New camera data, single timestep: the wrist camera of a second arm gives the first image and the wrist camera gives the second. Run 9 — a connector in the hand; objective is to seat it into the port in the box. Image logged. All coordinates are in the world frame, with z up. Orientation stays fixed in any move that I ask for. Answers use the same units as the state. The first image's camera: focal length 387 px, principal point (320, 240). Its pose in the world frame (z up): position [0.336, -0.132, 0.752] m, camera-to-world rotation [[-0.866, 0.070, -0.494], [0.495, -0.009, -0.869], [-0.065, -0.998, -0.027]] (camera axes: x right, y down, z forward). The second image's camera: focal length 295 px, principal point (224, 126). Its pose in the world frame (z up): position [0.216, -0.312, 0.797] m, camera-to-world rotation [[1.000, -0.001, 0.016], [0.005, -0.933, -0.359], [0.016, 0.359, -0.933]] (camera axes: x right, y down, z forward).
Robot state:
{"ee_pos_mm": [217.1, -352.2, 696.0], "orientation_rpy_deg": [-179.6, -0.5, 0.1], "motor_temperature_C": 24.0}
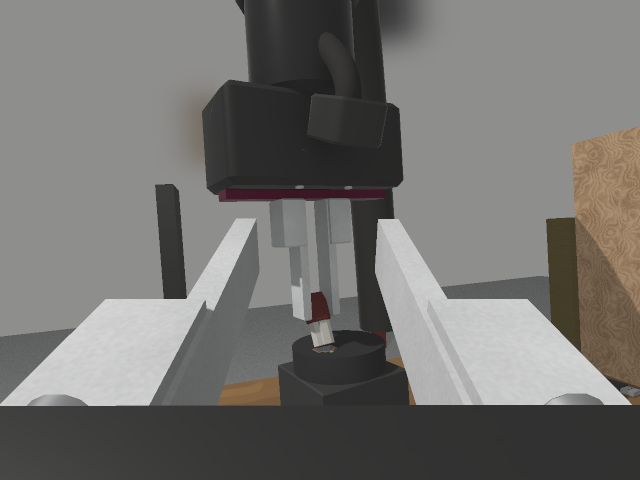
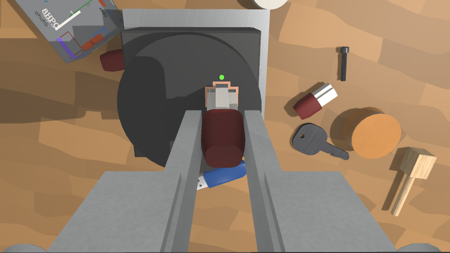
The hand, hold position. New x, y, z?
[217.1, -352.2, 696.0]

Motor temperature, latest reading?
24.0 C
